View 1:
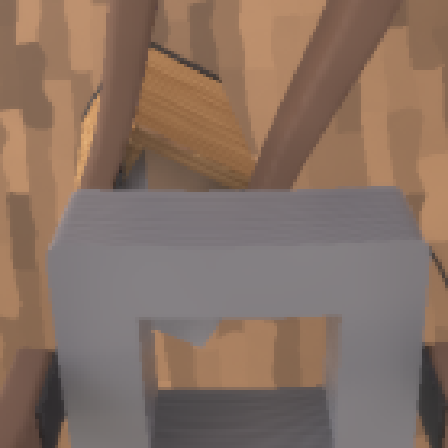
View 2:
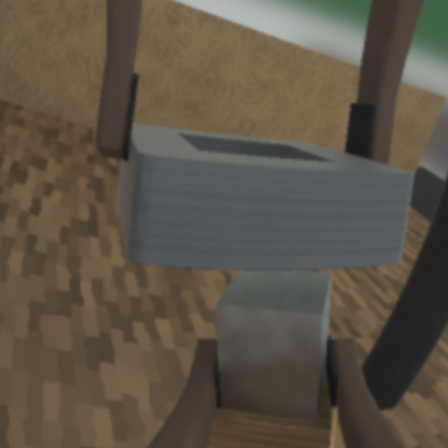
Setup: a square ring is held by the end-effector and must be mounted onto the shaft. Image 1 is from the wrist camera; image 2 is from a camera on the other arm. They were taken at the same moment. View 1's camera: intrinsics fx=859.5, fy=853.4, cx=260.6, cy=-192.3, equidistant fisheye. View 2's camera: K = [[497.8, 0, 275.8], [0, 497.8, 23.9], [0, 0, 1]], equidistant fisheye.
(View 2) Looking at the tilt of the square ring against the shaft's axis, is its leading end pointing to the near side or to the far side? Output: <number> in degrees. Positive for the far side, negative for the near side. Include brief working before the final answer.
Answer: If it were straight, the square ring would be seen about 71° from end-on
It's seen about 75° from end-on
Its rear end leans 75 - 71 = 4° to the far side, so its leading end points to the near side
Answer: -4
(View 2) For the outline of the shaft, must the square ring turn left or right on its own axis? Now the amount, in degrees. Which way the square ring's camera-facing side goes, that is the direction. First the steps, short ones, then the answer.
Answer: Across its leading end, its midline runs from (120, 219) to (344, 230)
Matched to the shaft, that would run from (133, 205) to (357, 247)
So it's rolled about 30° right
Answer: 30 deg left
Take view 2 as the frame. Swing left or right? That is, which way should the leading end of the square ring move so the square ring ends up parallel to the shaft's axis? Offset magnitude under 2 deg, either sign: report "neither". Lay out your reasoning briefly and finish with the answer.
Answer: Leading end at (239, 229)
10 mm back along its center line: (245, 181)
If it were straight, that would be at (239, 181)
The difference has a component of 5.7 px right
At about 5.06 px/mm, that's 5.7 / 5.06 = 1.1 mm
Its rear end leans asin(1.1 / 10) = 6° that way, so its leading end points left
Answer: Right
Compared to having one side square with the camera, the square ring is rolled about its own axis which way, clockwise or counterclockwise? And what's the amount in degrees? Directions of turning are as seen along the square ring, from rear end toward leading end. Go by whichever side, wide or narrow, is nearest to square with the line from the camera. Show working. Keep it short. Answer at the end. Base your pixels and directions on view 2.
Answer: Across its leading end, its midline runs from (120, 219) to (344, 230)
Square to the camera, that would run from (124, 210) to (355, 240)
So it's rolled about 18° counterclockwise
Answer: 18 deg counterclockwise
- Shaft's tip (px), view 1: (177, 280)
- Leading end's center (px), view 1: (239, 325)
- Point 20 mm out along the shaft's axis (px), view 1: (187, 346)
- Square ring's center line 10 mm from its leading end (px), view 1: (240, 363)
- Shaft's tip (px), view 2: (278, 287)
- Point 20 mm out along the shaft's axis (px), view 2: (279, 200)
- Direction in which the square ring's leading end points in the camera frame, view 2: [-0.12, 0.98, -0.15]
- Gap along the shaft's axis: 14.2 mm
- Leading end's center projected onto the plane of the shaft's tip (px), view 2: (239, 290)
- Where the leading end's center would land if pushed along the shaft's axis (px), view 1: (227, 281)
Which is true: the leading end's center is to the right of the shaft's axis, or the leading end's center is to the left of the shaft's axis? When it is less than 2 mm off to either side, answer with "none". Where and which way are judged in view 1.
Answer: Right
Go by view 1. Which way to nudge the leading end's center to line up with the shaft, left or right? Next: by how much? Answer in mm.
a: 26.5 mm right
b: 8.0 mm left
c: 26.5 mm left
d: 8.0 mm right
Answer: b
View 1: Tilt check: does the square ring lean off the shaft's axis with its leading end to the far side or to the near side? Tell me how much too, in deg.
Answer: 1 deg to the near side
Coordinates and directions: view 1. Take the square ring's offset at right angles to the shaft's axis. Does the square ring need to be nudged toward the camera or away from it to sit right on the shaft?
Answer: Toward it
